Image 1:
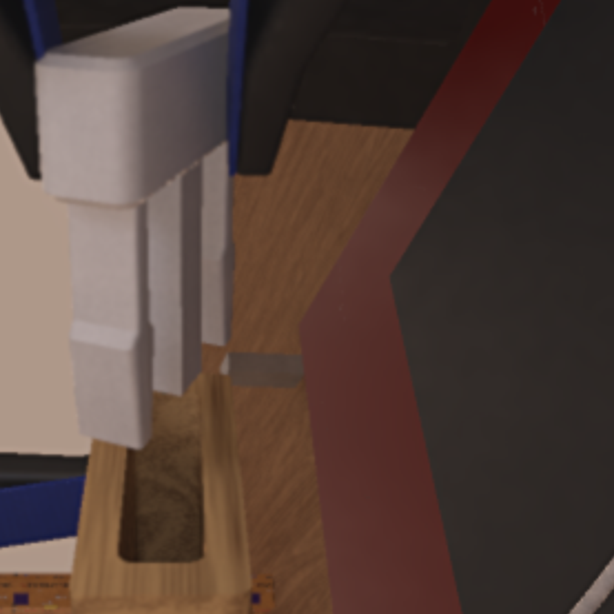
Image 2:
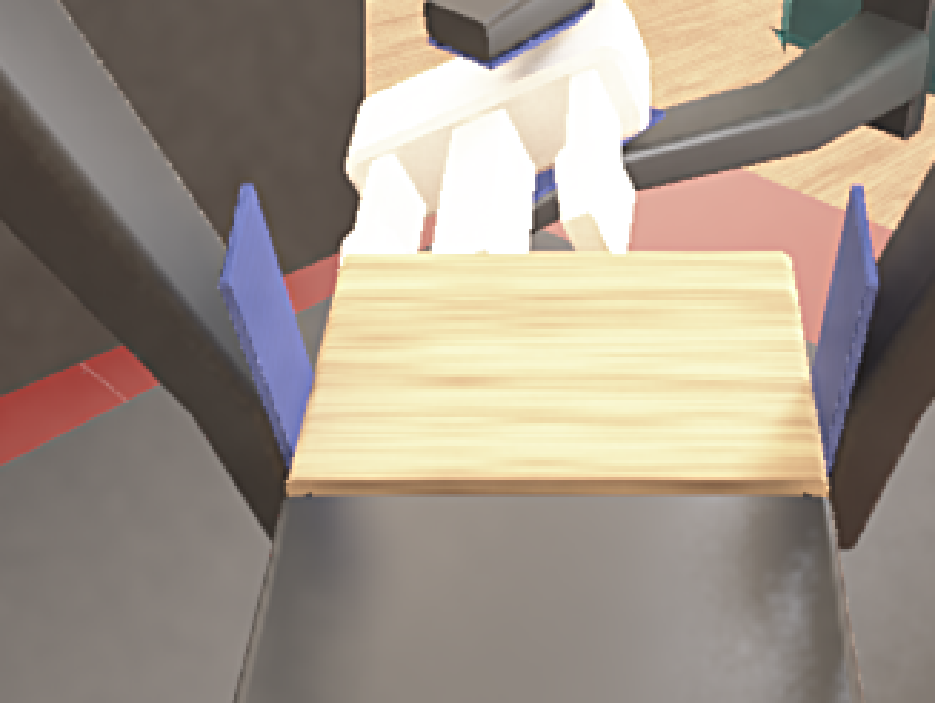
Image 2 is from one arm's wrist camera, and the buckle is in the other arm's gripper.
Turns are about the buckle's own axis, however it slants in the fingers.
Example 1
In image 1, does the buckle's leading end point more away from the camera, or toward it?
Away
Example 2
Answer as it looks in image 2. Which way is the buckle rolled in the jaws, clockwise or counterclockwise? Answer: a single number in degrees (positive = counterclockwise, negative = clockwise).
23
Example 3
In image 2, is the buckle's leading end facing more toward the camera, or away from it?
Toward
